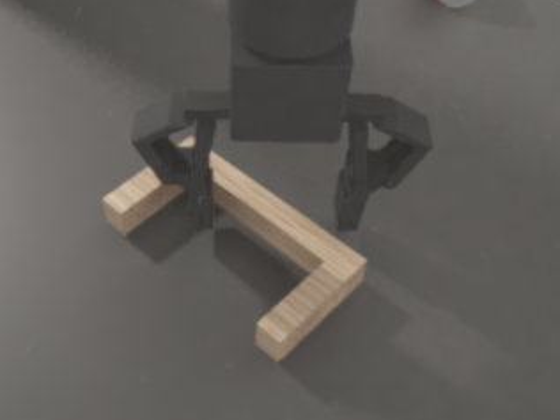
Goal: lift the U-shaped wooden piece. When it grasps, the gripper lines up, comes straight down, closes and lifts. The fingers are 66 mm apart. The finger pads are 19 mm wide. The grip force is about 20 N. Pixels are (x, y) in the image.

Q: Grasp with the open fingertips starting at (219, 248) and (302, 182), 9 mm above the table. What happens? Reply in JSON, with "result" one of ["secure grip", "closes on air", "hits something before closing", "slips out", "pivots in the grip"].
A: {"result": "secure grip"}
